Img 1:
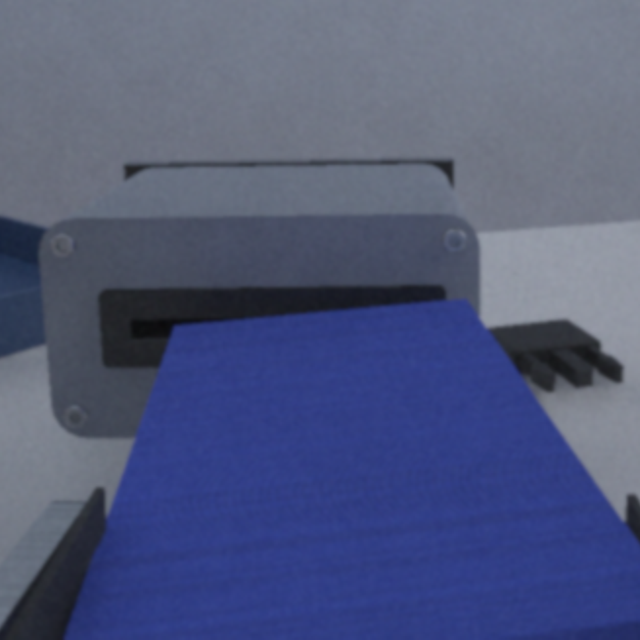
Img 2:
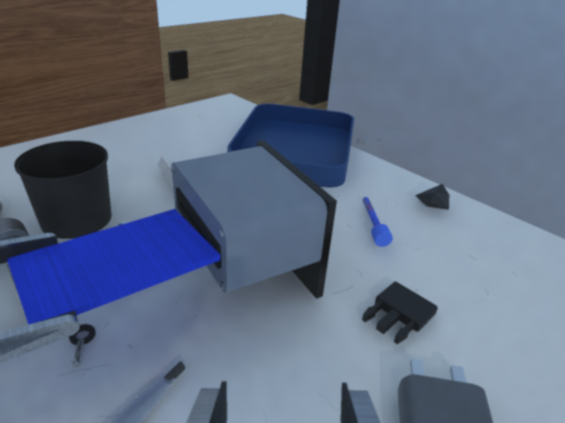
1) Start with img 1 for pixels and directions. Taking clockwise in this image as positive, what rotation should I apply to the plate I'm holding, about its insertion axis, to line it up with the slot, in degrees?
+3°

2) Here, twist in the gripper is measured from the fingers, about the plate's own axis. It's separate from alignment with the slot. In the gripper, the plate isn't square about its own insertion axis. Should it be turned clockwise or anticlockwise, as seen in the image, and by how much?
clockwise, 4°

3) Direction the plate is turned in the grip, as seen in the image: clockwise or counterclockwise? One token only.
counterclockwise

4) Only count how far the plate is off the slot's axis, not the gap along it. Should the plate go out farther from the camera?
Yes

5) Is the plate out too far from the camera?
No

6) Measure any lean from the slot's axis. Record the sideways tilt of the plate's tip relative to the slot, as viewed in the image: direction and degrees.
Left, 6°

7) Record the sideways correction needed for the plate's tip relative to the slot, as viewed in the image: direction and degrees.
Right, 6°

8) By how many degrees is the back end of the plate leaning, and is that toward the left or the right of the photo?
6°, toward the right.

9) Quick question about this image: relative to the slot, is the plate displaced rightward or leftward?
It's displaced rightward.

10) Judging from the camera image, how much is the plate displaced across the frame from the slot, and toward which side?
9.6 mm toward the right

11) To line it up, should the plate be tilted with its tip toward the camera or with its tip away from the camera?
Tilt it 2° with its tip toward the camera.

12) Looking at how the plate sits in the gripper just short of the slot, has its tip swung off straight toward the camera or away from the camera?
Its tip has swung 2° away from the camera.

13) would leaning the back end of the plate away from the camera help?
yes
